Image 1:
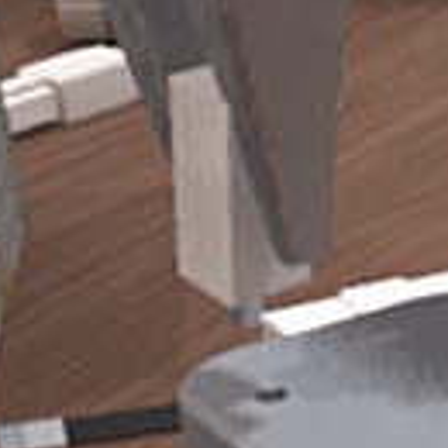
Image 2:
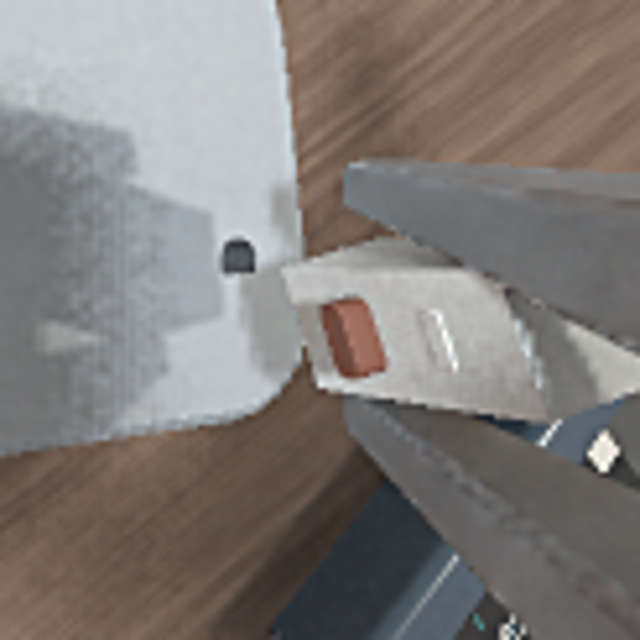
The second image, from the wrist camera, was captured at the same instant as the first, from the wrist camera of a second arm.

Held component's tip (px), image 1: [245, 320]
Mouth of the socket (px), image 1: [270, 394]
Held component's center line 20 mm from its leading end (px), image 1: [241, 168]
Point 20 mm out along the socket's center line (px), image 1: [254, 240]
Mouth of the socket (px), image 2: [238, 260]
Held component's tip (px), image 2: [307, 308]
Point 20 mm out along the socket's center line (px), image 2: [380, 298]
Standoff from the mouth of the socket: 0.0090 m
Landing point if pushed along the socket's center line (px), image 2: [248, 290]
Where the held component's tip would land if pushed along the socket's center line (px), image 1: [252, 387]

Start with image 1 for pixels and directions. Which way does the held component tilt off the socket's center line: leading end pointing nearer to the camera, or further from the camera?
Further

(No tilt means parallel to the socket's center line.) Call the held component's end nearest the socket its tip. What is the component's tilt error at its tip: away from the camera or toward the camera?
The tip is off by 8° away from the camera.

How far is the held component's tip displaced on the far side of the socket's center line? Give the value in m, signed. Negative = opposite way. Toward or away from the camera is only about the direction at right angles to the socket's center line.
0.0023

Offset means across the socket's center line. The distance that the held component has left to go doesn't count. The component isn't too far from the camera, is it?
Yes, it is.

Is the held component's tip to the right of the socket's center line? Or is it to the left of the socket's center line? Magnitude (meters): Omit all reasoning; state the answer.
Left, 0.0021 m

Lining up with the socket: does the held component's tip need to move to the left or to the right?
Right

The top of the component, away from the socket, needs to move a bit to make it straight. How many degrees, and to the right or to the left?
4° to the left

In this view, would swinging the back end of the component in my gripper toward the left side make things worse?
No

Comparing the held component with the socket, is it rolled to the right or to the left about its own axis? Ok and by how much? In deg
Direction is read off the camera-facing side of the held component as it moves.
Can't tell exactly from this view: somewhere between 11° left and 21° right. I'd look again from closer, or from another side.

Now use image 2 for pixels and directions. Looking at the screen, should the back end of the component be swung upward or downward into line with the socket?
downward

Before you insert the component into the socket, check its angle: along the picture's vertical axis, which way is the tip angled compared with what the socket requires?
Down
